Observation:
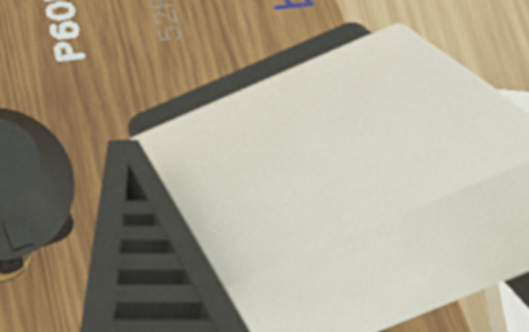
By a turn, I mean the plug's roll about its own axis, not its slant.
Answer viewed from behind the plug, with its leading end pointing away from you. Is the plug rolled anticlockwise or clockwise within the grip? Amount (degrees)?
anticlockwise, 26 degrees

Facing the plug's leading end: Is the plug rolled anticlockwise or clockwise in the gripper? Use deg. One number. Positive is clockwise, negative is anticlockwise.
26

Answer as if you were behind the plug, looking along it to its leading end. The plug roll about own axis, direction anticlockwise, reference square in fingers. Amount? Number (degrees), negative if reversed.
26
